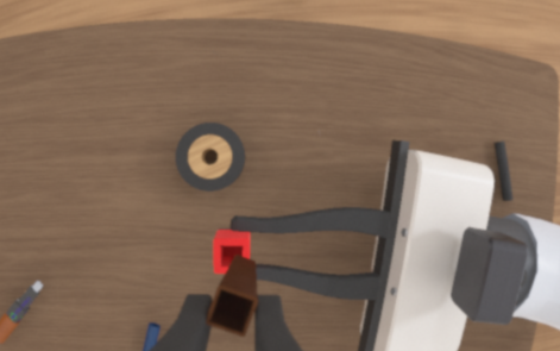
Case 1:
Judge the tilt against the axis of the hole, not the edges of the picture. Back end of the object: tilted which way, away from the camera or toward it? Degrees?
Toward the camera, 10°
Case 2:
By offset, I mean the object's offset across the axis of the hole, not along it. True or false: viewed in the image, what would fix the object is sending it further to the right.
False
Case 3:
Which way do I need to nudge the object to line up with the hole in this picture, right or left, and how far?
Left, 6 mm
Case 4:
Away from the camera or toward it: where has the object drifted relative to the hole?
Away from it
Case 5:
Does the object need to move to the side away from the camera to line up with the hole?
No
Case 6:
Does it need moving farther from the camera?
No.
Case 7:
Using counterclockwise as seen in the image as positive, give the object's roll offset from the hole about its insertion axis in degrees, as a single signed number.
-19
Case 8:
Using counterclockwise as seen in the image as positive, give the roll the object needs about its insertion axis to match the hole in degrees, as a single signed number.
19
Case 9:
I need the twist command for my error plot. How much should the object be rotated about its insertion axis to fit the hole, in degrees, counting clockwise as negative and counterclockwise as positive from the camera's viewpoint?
19°
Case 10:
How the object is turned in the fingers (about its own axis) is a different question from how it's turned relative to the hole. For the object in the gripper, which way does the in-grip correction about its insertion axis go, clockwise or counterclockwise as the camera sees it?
counterclockwise
